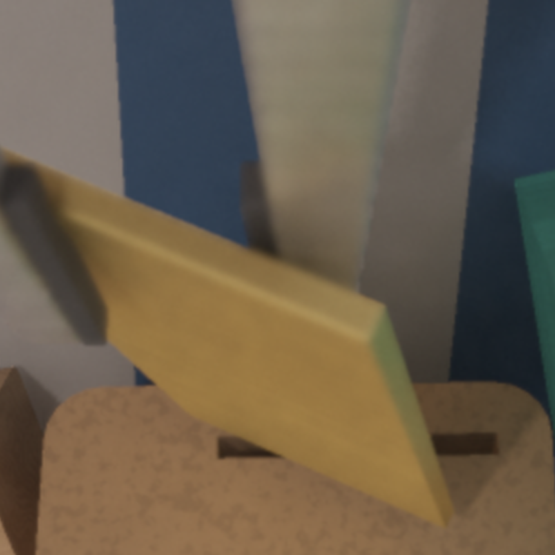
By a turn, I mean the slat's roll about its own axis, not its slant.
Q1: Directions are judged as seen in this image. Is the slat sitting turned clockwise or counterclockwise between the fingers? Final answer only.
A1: Clockwise
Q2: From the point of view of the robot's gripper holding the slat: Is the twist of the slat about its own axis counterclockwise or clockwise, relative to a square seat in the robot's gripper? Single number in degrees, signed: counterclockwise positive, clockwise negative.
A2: -26
